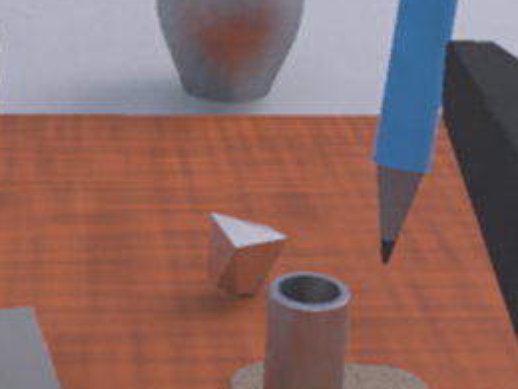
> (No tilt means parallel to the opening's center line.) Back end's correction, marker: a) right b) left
b
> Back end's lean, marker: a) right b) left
a
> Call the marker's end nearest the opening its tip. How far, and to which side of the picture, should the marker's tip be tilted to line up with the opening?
5.0° to the right
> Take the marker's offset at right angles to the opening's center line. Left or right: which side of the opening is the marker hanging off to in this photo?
right
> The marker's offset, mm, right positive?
14.3 mm
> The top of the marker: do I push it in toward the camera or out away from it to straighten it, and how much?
In toward the camera, 17.3 degrees
